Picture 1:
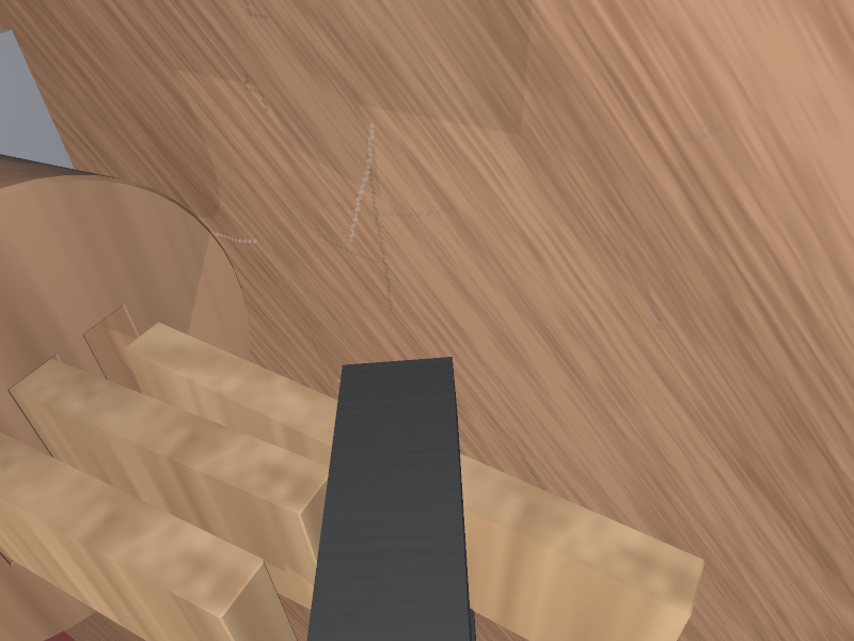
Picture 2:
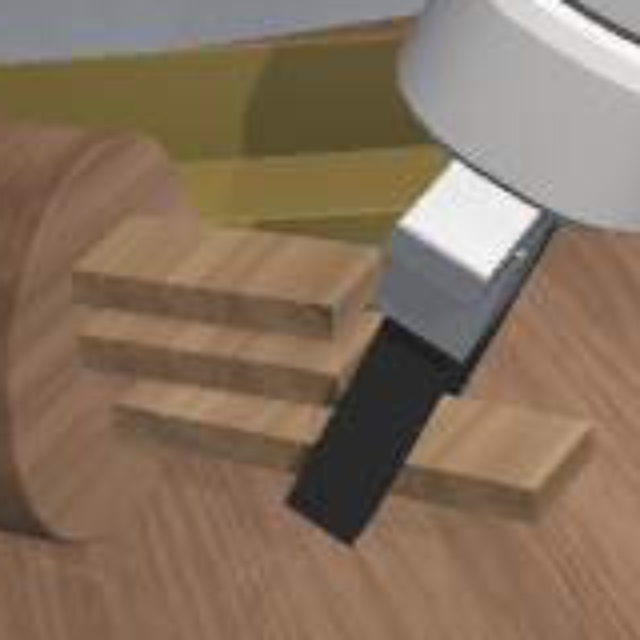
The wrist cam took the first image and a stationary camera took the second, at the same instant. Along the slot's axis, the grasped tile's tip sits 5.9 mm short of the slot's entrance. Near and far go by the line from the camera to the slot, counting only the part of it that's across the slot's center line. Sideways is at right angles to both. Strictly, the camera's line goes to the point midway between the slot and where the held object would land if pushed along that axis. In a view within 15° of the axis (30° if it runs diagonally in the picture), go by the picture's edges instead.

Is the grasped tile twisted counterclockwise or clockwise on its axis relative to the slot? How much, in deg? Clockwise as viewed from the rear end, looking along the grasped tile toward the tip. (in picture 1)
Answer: 0 degrees
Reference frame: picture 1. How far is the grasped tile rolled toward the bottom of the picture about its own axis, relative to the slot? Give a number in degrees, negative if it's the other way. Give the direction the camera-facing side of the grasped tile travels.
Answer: 0
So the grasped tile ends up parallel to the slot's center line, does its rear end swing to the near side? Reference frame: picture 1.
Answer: yes
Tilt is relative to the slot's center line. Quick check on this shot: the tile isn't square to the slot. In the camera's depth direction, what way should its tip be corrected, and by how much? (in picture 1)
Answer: Away from the camera, 4°
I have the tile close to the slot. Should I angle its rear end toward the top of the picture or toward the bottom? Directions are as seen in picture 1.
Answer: Top
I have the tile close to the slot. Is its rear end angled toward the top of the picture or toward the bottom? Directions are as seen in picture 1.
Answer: Bottom
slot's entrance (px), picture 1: (133, 377)
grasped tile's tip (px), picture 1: (161, 388)
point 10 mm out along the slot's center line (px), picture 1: (181, 395)
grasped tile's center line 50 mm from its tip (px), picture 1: (462, 533)
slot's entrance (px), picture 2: (119, 384)
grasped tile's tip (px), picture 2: (150, 390)
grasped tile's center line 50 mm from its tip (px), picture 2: (417, 443)
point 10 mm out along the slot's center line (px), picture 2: (172, 393)
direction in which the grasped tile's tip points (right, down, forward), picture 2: [-0.85, -0.11, 0.52]
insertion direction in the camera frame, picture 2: [-0.90, -0.09, 0.43]
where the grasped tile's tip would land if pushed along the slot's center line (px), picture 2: (118, 385)
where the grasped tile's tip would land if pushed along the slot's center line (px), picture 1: (133, 377)
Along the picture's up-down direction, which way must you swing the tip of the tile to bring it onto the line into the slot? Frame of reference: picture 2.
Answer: Downward
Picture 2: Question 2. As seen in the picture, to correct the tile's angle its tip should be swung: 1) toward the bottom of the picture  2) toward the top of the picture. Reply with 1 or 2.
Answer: 1
